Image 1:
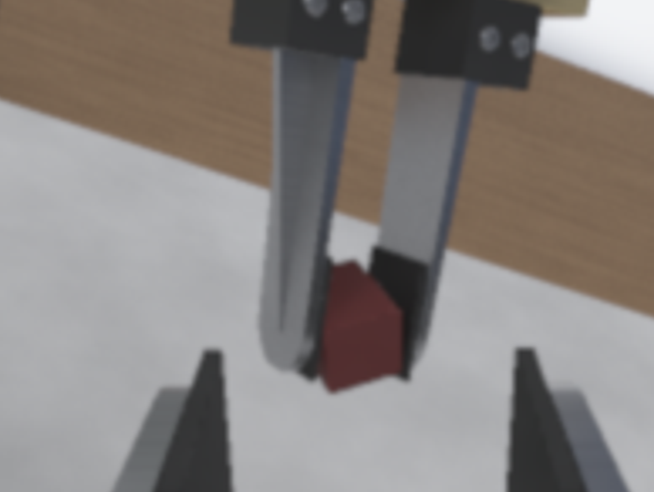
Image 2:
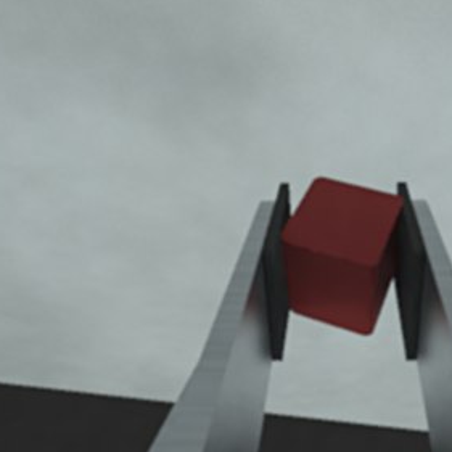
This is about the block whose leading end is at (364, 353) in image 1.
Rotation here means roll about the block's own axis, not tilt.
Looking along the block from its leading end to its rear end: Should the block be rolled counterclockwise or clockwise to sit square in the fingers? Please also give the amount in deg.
clockwise, 20.2°
